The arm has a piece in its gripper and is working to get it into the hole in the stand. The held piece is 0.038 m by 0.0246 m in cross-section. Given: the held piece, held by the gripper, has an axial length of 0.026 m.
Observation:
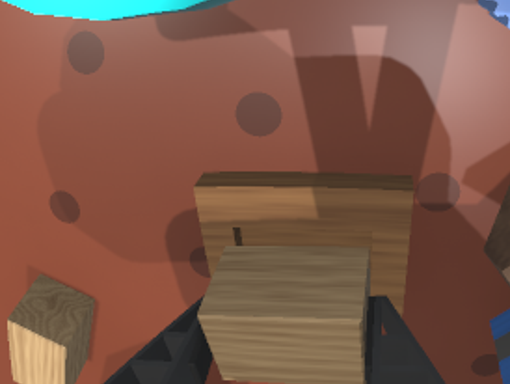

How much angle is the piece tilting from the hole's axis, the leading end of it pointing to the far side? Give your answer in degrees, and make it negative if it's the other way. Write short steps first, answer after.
Leading end at (301, 280)
20 mm back along its center line: (288, 335)
If it were straight, that would be at (290, 331)
The difference has a component of 4.3 px to the far side
At about 2.87 px/mm, that's 4.3 / 2.87 = 1.5 mm
Its rear end leans asin(1.5 / 20) = 4° that way, so its leading end points to the near side
=> -4

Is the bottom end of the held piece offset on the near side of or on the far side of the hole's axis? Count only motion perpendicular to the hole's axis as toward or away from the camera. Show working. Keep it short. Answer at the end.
Leading end at (301, 280), hole at (303, 266)
Gap along the axis ≈ 7.7 mm
Pushed straight in, it lands at (304, 263)
Its miss has a component of 3.4 px to the near side
Scale that way ≈ 2.78 px/mm
Offset = 3.4 / 2.78 = 1.2 mm
=> Near side

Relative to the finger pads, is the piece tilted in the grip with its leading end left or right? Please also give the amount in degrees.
Right, 2°

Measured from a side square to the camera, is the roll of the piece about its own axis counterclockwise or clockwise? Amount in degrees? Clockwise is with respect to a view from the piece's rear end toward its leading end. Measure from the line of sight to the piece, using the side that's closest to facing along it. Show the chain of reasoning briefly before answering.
Across its leading end, its midline runs from (237, 279) to (368, 281)
Square to the camera, that would run from (236, 264) to (366, 295)
So it's rolled about 17° counterclockwise
=> Counterclockwise, 17°

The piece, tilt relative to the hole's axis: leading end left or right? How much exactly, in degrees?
Right, 1°

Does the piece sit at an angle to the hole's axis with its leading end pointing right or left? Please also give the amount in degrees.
Right, 1°
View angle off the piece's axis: 44°
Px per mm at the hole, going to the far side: 2.8
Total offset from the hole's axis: 1.2 mm
